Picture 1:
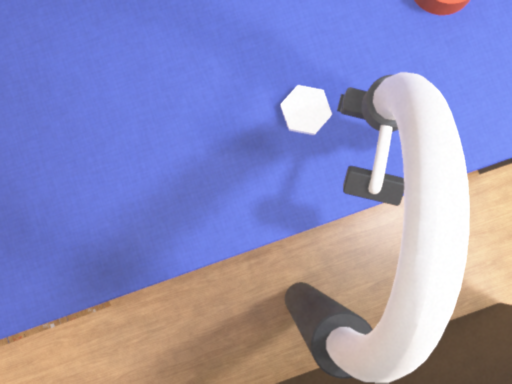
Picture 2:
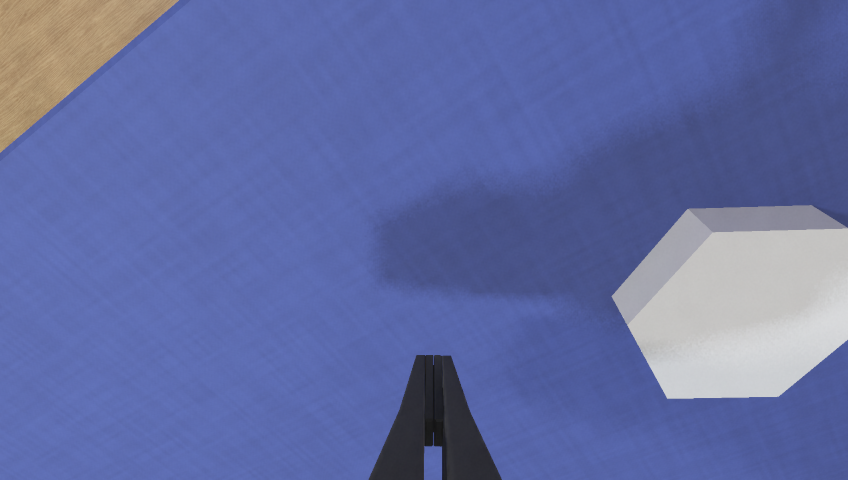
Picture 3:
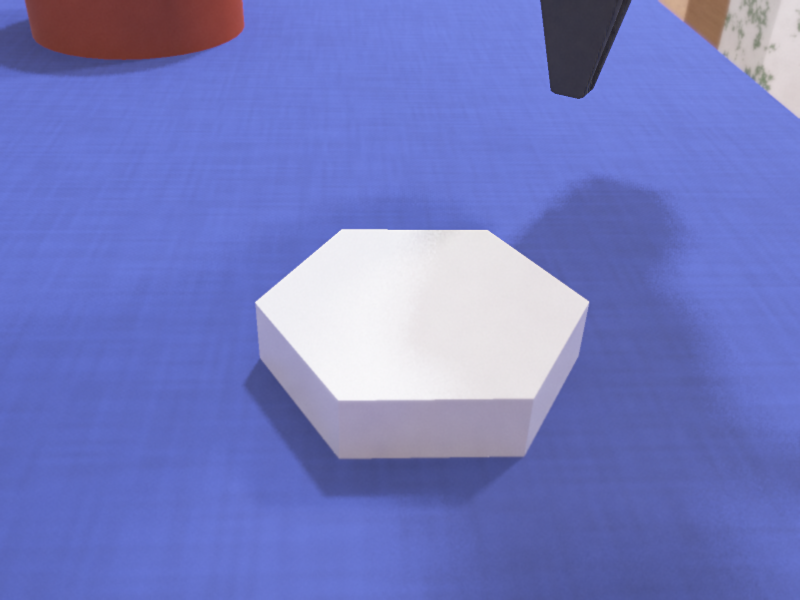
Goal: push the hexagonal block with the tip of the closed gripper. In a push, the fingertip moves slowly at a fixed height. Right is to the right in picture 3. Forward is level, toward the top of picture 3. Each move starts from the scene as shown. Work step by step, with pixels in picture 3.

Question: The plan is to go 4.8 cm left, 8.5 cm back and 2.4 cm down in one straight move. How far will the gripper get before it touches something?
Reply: Path of the gripper's tip: (571, 92) to (405, 330)
Height above the table: 3.2 cm to 0.8 cm
After 7.1 cm, a finger hits the hexagonal block at (477, 254).
Answer: About 7.1 cm

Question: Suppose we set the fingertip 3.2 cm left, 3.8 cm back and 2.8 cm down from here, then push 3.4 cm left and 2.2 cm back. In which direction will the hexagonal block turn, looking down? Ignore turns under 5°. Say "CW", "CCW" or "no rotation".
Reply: Center of mass: (422, 330)
Path: (462, 236) to (330, 277)
Looking along the push, its line passes 3.3 cm right of the center of mass.
Pushing on the right turns it counterclockwise.
Answer: CCW

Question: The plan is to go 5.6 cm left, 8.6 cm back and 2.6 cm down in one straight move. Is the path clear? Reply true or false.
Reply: Path of the gripper's tip: (571, 92) to (370, 339)
Height above the table: 3.2 cm to 0.6 cm
After 7.0 cm, a finger hits the hexagonal block at (464, 247).
Answer: false

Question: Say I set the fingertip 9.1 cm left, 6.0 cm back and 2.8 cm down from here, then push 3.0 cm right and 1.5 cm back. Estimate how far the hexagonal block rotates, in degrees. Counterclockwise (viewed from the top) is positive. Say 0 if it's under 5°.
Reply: Center of mass: (422, 330)
Path: (230, 276) to (347, 315)
The line of the push goes through the center of mass.
That leaves almost no lever to turn it.
Answer: 0

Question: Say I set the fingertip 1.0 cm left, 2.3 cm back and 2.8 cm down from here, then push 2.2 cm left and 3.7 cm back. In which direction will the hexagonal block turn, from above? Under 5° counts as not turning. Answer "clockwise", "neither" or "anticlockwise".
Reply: Center of mass: (422, 330)
Path: (535, 214) to (469, 283)
Looking along the push, its line passes 0.2 cm right of the center of mass.
That leaves almost no lever to turn it.
Answer: neither
